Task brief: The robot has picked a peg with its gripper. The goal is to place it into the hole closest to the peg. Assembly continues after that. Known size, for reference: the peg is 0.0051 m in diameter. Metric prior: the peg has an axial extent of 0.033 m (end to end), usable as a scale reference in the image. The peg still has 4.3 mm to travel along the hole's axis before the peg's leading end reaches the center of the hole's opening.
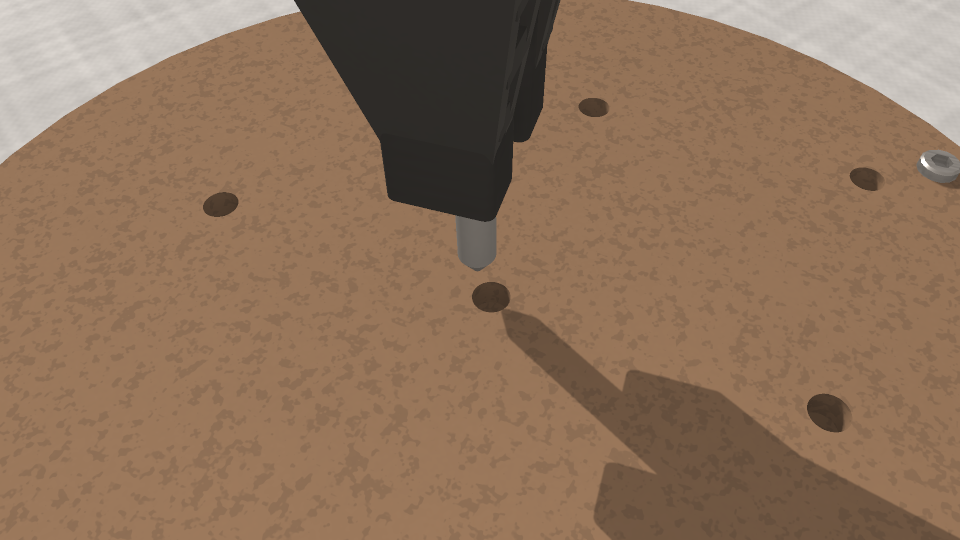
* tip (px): x=477, y=268
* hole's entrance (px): x=491, y=296
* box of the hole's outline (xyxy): [471, 281, 510, 312]
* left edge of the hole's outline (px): x=471, y=296
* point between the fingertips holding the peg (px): x=469, y=150
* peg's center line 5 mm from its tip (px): x=476, y=243
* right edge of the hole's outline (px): x=510, y=296
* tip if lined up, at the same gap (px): x=491, y=277
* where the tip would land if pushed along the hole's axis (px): x=477, y=287
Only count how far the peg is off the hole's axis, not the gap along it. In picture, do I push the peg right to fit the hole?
Yes
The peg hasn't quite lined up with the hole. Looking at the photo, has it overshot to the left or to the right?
It has overshot to the left.
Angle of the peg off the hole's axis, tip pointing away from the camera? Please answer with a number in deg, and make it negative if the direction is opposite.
0
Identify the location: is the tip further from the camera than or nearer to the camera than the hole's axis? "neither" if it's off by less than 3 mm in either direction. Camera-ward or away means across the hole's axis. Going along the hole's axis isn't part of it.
neither
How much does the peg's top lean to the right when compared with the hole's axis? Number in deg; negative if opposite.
-1
